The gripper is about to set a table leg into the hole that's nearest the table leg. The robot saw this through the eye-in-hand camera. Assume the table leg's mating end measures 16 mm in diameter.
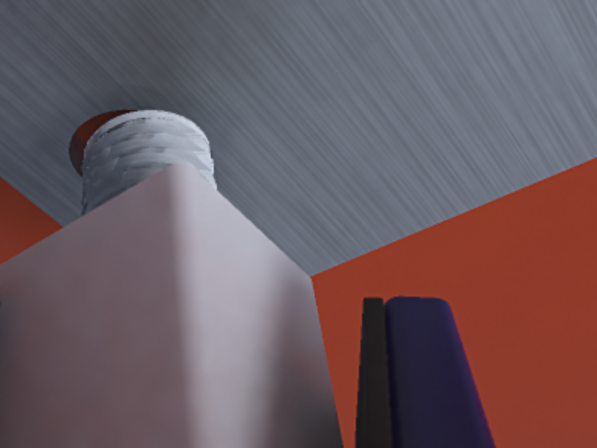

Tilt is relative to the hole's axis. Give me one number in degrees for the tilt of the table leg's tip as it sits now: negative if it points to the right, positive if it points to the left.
+6.5°
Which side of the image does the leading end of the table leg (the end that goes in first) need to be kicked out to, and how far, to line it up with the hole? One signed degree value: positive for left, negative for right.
-6.5°
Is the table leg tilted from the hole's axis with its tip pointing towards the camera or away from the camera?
away
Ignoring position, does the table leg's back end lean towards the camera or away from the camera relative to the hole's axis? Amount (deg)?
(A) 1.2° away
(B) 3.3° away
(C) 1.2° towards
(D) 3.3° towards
D
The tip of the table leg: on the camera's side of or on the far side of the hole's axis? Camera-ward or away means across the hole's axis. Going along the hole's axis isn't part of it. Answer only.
camera's side
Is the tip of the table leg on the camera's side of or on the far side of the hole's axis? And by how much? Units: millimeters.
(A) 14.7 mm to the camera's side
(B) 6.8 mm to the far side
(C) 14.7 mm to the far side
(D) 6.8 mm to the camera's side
D
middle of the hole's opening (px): (132, 155)
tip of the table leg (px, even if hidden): (147, 155)
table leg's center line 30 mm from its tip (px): (160, 363)
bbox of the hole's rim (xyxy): [68, 109, 194, 196]
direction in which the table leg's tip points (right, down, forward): [-0.19, -0.62, 0.76]
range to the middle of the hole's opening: 12.5 cm
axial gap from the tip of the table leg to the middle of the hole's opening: 6.3 mm
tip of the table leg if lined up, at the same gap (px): (127, 190)
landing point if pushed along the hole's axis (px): (151, 120)
